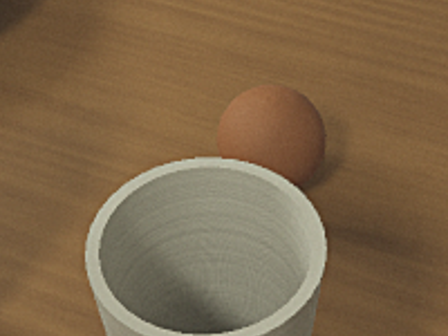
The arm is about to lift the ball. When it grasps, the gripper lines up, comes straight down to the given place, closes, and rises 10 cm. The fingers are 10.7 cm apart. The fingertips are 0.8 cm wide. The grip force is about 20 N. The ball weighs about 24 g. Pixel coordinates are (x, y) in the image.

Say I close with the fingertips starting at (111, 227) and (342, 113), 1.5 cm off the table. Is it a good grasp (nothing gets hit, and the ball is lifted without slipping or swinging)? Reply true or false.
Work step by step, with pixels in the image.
Way in: clear.
The fingers overlap it by 2.8 cm from their tips.
Width at the pads: 4.2 cm
Once gripped, the pads press on it head-on.
Weight: about 24 g
Center of mass: (271, 139), 0.1 cm horizontally from the middle of where it's gripped
The pads can hold that.
Answer: true
